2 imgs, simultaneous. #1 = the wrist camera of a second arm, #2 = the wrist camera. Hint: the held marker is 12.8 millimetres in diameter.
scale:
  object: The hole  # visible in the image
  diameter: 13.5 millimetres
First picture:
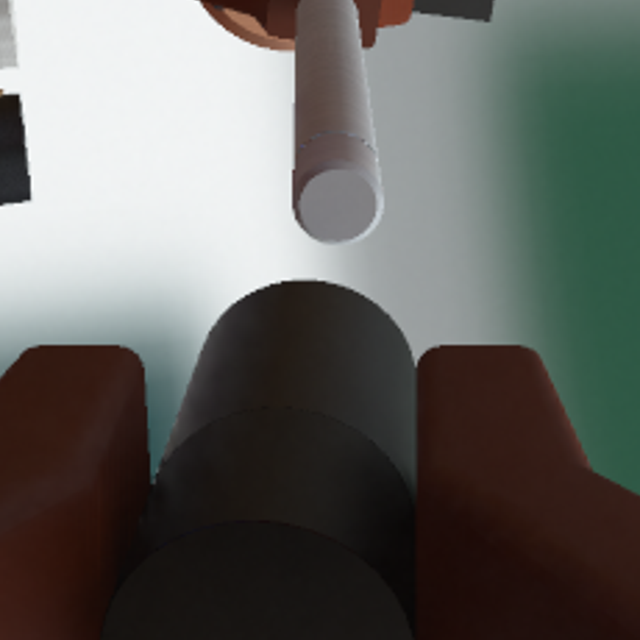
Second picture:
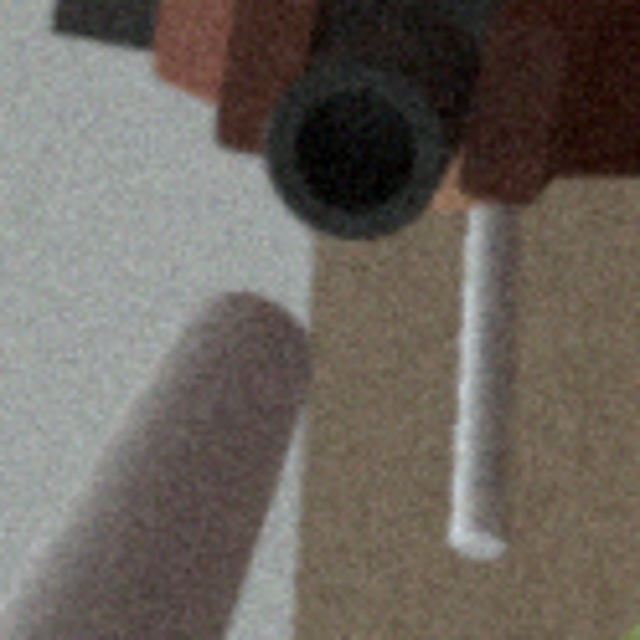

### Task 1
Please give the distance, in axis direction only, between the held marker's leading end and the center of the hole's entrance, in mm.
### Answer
70 mm
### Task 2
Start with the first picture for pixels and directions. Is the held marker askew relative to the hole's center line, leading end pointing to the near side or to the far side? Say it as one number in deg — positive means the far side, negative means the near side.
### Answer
3
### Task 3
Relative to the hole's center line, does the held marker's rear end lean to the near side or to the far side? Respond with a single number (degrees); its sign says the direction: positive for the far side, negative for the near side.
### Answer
-3
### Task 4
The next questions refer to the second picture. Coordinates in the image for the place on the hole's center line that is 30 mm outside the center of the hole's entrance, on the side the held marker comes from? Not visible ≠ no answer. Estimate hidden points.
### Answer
(311, 210)
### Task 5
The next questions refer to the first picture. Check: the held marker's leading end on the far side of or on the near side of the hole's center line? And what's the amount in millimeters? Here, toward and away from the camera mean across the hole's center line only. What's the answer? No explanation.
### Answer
Far side, 5 mm
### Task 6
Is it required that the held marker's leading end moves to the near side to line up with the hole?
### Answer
Yes
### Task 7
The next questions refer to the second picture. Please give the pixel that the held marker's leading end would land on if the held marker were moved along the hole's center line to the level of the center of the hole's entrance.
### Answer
(354, 193)
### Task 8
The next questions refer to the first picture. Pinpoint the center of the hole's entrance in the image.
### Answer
(307, 381)
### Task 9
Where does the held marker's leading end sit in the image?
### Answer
(338, 205)
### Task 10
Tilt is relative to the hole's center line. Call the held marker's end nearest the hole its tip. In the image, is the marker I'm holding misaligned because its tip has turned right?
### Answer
Yes
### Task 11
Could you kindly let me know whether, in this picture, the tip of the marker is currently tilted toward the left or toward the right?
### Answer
The tip is tilted toward the right.
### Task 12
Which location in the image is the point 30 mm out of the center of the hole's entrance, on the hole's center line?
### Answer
(326, 271)
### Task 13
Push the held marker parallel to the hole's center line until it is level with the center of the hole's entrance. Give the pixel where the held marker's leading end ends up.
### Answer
(299, 426)
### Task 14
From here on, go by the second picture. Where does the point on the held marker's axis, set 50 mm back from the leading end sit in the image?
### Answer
(167, 516)
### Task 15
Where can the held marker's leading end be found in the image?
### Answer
(239, 362)
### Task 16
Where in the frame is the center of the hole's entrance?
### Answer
(354, 152)
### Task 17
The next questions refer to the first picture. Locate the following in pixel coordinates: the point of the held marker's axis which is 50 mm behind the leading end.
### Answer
(331, 100)
